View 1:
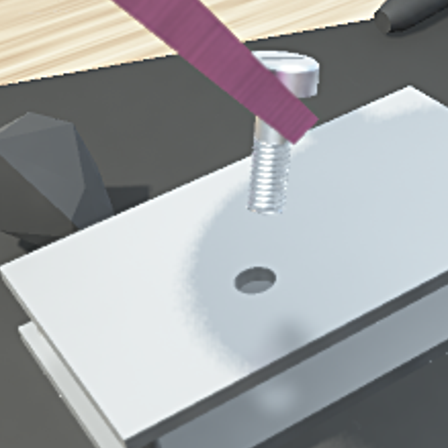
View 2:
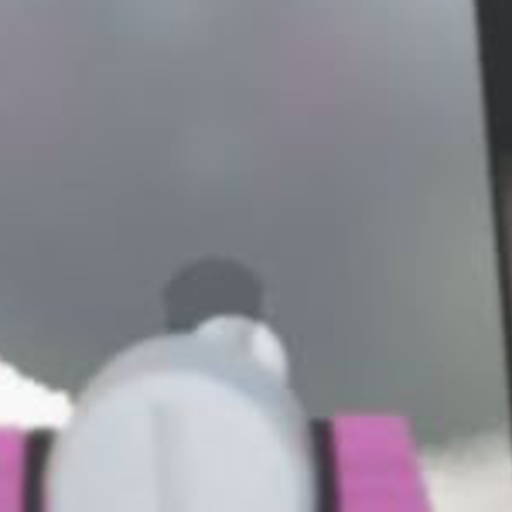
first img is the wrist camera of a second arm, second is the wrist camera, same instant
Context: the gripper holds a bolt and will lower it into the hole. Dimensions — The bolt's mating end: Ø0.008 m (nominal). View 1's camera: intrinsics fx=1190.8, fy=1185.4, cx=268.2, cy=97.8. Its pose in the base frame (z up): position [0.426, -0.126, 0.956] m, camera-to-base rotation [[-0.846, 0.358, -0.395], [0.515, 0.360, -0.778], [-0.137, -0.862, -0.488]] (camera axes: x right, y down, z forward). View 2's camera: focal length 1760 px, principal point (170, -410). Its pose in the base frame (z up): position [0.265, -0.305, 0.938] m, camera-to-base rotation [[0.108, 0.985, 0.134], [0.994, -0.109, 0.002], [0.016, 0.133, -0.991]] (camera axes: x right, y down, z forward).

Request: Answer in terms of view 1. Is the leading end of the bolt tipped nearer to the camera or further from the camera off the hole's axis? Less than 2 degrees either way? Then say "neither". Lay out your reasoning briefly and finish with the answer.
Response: If it were straight, the bolt would be seen about 56° from end-on
It's seen about 71° from end-on
Its tail end leans 71 - 56 = 15° further from the camera, so its leading end points nearer to the camera
Final answer: nearer
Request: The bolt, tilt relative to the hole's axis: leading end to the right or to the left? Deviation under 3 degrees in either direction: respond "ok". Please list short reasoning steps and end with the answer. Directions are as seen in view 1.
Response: Leading end at (265, 208)
30 mm back along its center line: (280, 65)
If it were straight, that would be at (243, 81)
The difference has a component of 40.2 px to the right
At about 5.16 px/mm, that's 40.2 / 5.16 = 7.8 mm
Its tail end leans asin(7.8 / 30) = 15° that way, so its leading end points to the left
Final answer: left
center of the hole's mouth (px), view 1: (255, 280)
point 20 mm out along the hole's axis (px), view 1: (240, 202)
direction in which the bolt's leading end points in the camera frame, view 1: [-0.10, 0.97, 0.23]
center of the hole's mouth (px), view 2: (214, 308)
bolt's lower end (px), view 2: (233, 372)
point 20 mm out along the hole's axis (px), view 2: (225, 458)
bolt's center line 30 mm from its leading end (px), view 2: (179, 494)
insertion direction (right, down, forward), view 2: [-0.02, -0.13, 0.99]
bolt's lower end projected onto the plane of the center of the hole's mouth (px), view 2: (223, 255)
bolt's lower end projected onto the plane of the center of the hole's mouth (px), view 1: (276, 273)
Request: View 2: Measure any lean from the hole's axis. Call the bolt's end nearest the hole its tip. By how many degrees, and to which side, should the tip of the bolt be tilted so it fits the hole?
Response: 7° to the left
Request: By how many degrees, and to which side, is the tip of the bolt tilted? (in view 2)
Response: 7° to the right
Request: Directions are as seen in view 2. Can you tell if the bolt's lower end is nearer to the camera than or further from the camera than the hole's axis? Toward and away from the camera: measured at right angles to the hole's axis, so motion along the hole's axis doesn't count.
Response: nearer
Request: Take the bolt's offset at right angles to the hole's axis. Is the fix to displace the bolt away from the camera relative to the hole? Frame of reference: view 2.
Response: Yes
